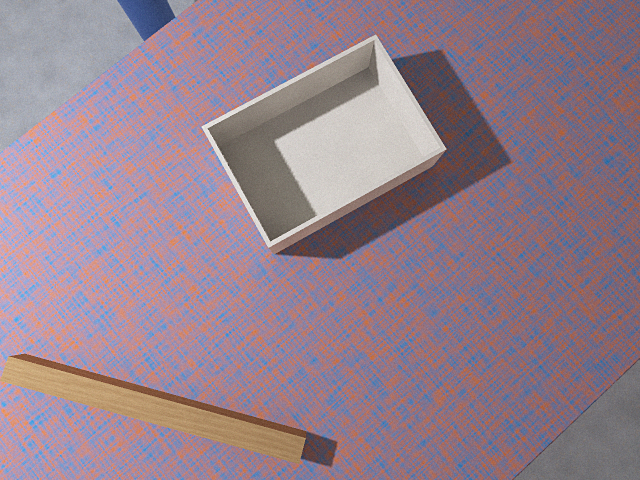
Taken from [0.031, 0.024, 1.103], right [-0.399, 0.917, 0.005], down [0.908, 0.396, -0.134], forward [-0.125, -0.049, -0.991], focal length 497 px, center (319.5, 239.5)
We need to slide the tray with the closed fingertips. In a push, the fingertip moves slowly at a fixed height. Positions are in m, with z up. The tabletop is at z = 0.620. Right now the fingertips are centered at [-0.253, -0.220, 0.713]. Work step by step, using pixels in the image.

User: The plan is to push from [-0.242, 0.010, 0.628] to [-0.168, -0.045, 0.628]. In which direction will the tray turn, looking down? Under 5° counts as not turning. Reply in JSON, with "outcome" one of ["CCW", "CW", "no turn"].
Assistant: Center of mass: [323, 150]
Path: [411, 53] to [332, 96]
Looking along the push, its line passes 0.048 m right of the center of mass.
Pushing on the right turns it counterclockwise.
Answer: {"outcome": "CCW"}
